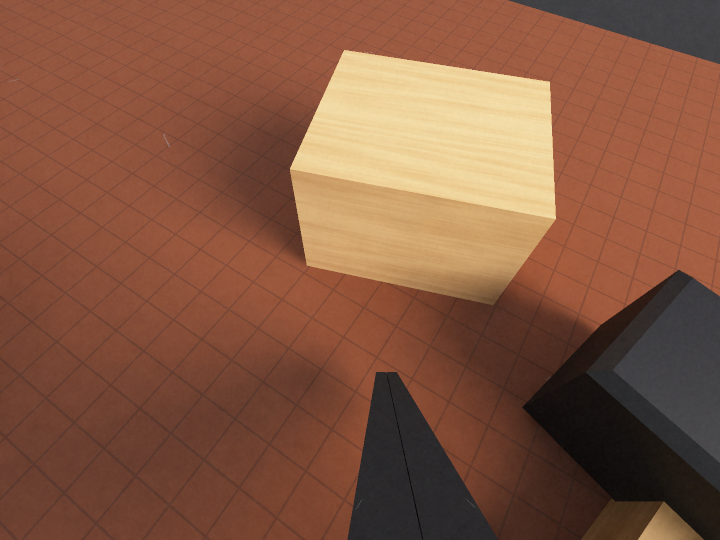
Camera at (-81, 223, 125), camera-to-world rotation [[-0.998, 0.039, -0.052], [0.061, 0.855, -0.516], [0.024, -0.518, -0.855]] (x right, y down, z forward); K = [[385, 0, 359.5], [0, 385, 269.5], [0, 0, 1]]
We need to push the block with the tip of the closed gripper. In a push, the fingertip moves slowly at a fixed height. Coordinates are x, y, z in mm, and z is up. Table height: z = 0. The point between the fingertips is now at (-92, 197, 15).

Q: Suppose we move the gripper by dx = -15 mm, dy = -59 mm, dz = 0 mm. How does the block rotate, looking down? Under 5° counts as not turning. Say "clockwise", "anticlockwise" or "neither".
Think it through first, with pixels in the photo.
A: The push goes from (385, 391) to (410, 223).
In the photo, it goes mostly up.
The center of mass is at (420, 179). Projected to the push's height, it's at (415, 198).
The push's line passes through the center of mass.
Pushing up, through the center of mass, slides it with almost no turn.
Answer: neither
